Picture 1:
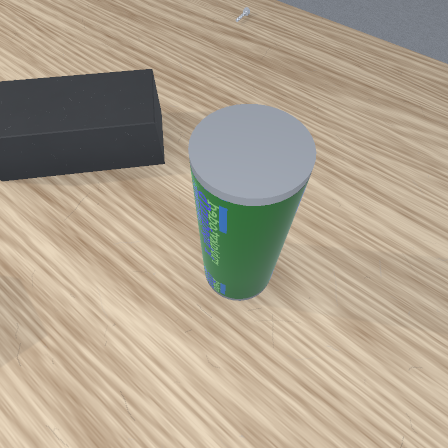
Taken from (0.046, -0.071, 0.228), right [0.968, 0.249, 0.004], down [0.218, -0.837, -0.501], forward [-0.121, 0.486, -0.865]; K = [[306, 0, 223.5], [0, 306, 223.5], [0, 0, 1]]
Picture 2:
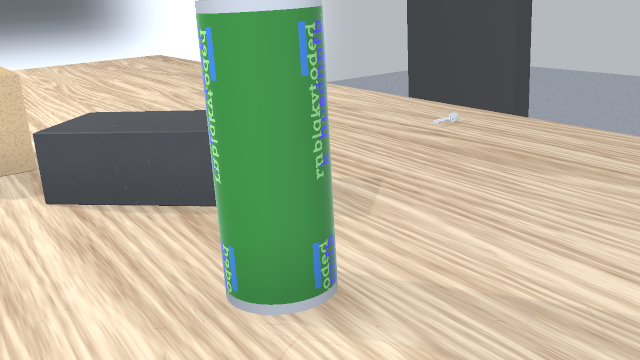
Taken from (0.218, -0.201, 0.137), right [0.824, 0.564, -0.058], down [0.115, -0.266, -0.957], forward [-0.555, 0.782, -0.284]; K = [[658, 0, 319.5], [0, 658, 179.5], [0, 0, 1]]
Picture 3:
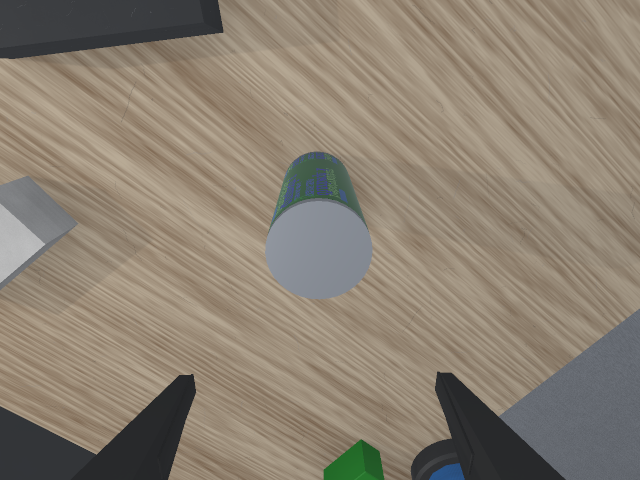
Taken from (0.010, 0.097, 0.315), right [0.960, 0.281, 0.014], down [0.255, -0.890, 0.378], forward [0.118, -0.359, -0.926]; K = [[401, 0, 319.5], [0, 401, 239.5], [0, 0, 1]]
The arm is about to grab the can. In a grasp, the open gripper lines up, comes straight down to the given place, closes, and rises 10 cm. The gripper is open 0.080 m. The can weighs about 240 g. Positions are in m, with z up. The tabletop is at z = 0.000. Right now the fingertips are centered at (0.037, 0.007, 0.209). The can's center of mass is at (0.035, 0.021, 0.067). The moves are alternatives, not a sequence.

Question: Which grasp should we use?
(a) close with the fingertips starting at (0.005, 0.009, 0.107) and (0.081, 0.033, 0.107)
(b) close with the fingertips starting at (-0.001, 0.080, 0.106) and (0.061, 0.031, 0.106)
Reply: (a)

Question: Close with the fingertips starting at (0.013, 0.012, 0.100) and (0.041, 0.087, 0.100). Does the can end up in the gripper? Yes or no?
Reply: No

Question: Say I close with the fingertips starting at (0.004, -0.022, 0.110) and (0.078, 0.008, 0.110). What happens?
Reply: It slips out as the fingers close.

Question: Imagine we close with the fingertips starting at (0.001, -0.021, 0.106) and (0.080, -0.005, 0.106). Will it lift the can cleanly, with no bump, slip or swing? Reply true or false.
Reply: false

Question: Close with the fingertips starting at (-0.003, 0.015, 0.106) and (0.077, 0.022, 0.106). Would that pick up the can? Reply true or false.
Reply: true

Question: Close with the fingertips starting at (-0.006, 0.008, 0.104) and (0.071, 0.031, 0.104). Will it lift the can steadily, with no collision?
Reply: Yes

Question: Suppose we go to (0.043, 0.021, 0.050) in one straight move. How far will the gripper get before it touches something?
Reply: About 0.153 m

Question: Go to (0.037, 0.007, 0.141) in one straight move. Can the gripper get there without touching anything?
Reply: Yes.

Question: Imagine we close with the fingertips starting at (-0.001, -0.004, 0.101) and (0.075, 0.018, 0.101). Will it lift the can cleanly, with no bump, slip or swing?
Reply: Yes.

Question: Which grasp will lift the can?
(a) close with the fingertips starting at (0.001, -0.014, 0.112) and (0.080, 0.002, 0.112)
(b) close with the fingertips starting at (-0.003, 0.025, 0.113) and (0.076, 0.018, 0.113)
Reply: (b)

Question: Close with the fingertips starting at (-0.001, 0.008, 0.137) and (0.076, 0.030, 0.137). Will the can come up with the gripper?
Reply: No.

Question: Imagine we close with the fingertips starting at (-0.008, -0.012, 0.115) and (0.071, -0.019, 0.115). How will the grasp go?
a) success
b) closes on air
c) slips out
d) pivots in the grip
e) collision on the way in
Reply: b

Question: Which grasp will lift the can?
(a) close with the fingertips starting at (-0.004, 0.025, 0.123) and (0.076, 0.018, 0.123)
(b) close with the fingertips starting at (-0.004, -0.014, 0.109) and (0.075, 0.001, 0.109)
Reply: (a)
